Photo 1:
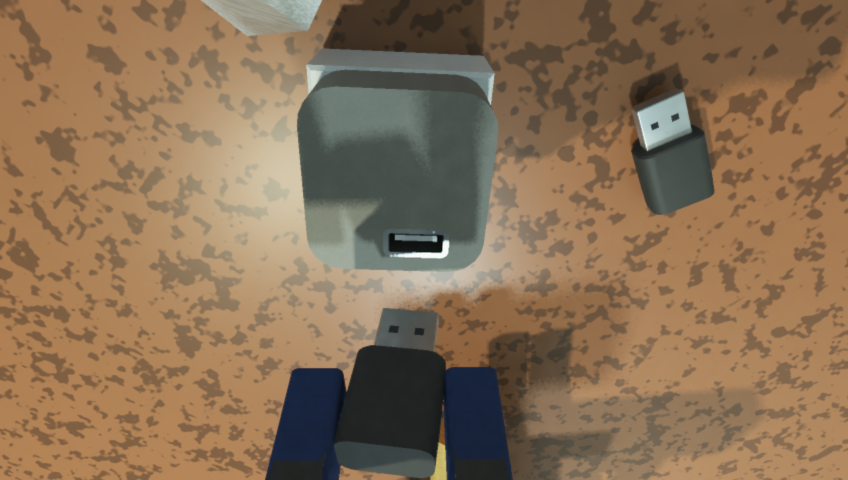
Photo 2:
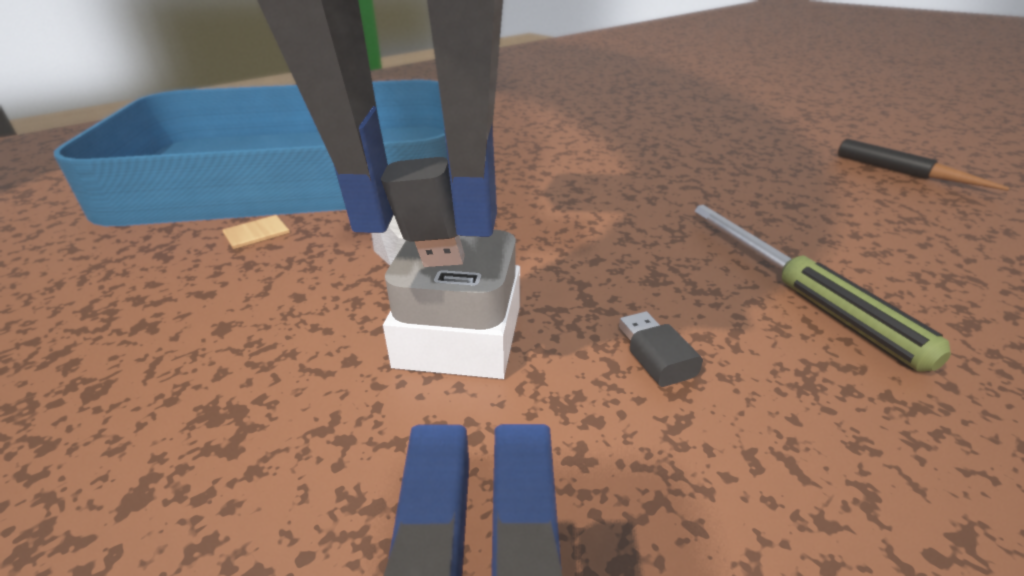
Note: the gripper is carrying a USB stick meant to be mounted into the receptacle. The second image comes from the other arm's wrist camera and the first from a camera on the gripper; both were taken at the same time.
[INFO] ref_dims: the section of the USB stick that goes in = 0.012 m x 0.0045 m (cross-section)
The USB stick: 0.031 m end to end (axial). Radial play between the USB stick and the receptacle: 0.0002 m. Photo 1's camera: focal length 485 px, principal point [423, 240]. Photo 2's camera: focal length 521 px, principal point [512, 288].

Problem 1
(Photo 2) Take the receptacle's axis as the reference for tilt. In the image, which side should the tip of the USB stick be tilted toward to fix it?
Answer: Left
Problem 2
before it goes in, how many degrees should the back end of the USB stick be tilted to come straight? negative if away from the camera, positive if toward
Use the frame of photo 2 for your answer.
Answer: -8°
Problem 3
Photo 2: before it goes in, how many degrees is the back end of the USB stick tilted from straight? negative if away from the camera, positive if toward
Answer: +8°
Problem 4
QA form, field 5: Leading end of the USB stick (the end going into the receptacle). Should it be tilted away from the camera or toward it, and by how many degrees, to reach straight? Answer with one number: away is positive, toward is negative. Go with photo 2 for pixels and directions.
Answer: -8°
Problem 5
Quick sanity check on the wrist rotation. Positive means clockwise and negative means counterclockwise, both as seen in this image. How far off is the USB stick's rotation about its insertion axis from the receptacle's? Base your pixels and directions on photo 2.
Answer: -3°
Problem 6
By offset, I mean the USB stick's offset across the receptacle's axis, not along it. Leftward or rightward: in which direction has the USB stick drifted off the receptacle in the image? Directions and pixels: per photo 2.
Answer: Leftward
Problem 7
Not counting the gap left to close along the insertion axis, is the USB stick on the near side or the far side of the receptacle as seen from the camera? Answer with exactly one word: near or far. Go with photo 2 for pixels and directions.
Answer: near
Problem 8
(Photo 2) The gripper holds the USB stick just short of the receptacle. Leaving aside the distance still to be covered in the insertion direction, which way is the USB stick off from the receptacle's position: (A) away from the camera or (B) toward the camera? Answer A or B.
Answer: B
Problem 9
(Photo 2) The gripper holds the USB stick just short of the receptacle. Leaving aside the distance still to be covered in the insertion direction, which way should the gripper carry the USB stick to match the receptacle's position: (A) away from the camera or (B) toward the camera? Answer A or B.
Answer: A
